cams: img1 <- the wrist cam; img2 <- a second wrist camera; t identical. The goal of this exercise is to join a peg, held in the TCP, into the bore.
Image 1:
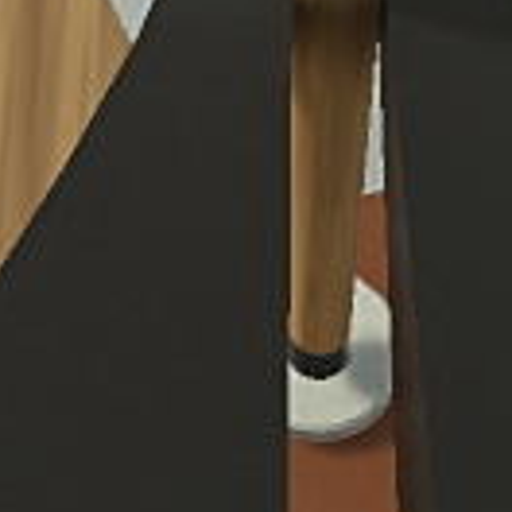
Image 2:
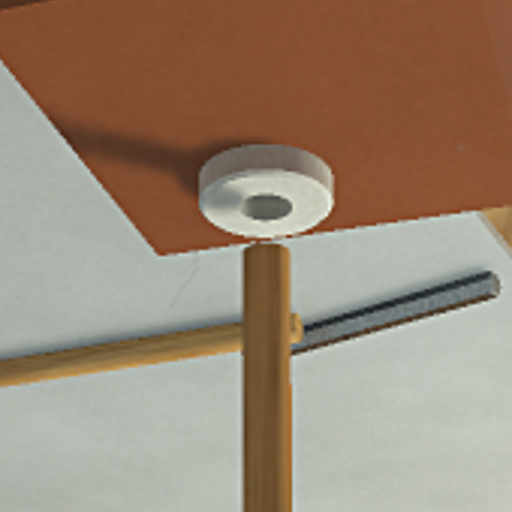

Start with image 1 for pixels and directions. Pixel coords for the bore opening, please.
(318, 346)
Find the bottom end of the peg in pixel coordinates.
(319, 324)
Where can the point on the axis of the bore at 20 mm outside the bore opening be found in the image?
(323, 251)
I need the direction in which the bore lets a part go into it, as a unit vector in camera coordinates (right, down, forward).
[0.01, 0.53, 0.85]
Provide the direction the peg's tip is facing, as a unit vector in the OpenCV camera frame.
[0.01, 0.53, 0.85]
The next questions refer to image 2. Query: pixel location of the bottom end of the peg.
(266, 253)
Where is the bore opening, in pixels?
(265, 207)
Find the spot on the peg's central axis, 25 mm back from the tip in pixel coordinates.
(267, 500)
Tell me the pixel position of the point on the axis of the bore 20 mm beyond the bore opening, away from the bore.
(267, 402)
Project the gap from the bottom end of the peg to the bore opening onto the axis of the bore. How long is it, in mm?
4.7 mm
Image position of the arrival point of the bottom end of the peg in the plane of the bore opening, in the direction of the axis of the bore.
(265, 208)
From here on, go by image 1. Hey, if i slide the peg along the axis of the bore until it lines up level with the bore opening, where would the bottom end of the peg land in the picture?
(318, 344)
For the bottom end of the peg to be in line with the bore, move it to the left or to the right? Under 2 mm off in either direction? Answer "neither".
neither
